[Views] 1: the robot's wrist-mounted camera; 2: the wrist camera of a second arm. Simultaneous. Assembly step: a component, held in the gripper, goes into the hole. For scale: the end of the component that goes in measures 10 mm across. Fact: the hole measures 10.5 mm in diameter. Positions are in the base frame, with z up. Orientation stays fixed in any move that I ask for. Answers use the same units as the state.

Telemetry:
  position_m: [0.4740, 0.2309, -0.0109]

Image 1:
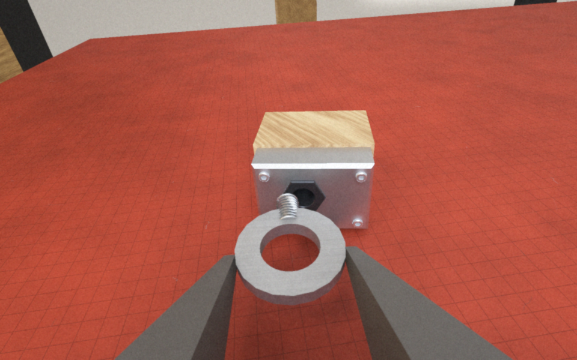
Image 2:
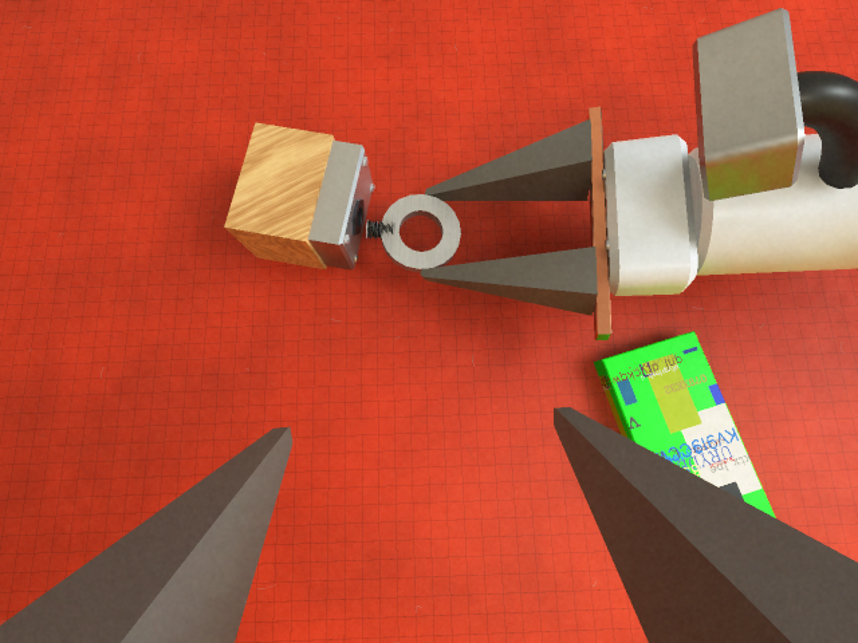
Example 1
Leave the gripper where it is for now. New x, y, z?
[0.4740, 0.2309, -0.0109]
